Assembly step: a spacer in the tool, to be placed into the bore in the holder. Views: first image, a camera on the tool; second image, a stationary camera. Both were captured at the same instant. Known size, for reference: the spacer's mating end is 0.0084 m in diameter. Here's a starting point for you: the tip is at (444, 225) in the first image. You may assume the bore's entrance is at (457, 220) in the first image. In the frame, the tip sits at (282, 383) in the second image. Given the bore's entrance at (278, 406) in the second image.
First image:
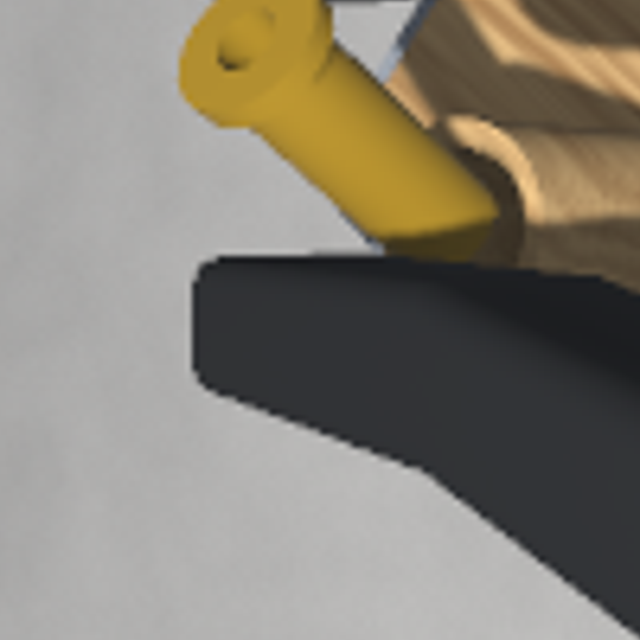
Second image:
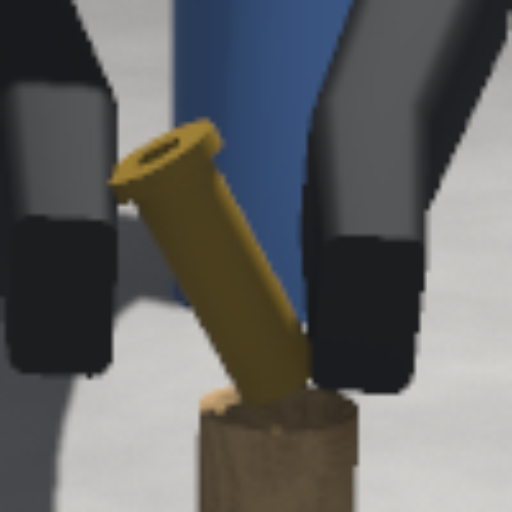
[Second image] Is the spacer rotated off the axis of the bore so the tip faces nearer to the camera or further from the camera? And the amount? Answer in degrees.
1° further
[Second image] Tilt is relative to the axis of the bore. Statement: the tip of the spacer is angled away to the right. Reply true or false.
true
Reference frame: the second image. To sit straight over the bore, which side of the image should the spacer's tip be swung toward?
Left
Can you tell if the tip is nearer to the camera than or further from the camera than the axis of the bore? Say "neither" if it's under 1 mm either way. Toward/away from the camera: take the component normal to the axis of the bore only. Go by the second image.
neither
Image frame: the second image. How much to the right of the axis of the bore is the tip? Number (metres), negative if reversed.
+0.0003
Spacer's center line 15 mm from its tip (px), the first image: (327, 116)
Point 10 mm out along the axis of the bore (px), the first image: (367, 217)
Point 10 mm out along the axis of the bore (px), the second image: (280, 303)
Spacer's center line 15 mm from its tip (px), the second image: (207, 244)
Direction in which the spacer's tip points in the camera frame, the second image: [0.45, 0.78, 0.44]
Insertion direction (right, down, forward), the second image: [-0.04, 0.88, 0.47]
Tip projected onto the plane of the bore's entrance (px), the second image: (282, 405)
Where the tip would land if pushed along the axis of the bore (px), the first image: (463, 225)
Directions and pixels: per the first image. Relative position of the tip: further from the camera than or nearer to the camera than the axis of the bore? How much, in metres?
0.0005 m nearer
